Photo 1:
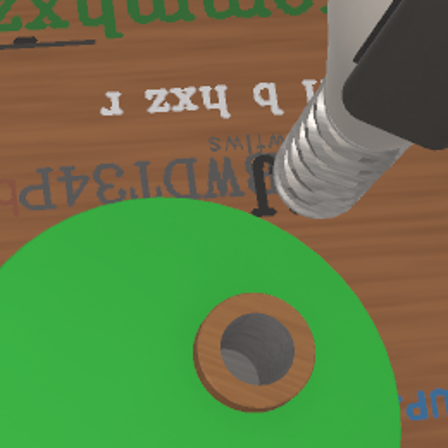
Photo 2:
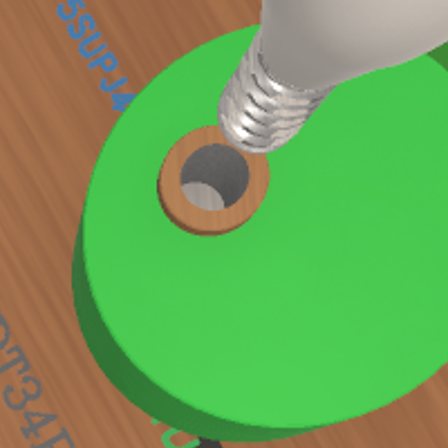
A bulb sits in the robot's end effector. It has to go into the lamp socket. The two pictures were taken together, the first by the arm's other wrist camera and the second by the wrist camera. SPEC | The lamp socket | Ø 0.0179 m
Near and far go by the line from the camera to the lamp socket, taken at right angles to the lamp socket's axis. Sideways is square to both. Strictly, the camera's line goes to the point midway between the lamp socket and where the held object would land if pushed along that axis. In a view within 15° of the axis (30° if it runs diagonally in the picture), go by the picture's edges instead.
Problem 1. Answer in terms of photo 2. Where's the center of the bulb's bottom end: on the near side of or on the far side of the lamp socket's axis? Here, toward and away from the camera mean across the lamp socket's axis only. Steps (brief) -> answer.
Photo 2: lower end at [257, 114], lamp socket at [214, 177]
Photo 1: lower end at [318, 174], lamp socket at [257, 349]
Let g be the gap along the axis, d the offset away from photo 2's camera, and s the offset to the right in photo 2
s ≈ 1.0 mm
In photo 2 it looks 11.8 mm out along the axis: 0.57 g + 0.82 d = 11.8
In photo 1 it looks 25.1 mm out along the axis: 0.6 g - 0.13 d - 0.79 s = 25.1
Solving: g = 40.2 mm, d = -13.6 mm
Answer: near side

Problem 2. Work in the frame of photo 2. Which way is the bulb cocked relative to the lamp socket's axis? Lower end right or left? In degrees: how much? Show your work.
Lower end at [257, 114]
20 mm back along its center line: [322, 23]
If it were straight, that would be at [311, 23]
The difference has a component of 9.5 px right
At about 6.21 px/mm, that's 9.5 / 6.21 = 1.5 mm
Its rear end leans asin(1.5 / 20) = 4° that way, so its lower end points left
Answer: left, 4 degrees
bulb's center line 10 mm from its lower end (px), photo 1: [353, 129]
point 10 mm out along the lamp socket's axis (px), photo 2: [229, 152]
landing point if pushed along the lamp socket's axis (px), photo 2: [191, 223]
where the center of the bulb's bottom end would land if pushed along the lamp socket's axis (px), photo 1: [218, 306]

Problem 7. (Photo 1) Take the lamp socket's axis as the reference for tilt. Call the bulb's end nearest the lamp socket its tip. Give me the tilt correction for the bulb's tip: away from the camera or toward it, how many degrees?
Toward the camera, 5°

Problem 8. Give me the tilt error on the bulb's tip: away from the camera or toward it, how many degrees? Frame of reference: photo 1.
Away from the camera, 5°
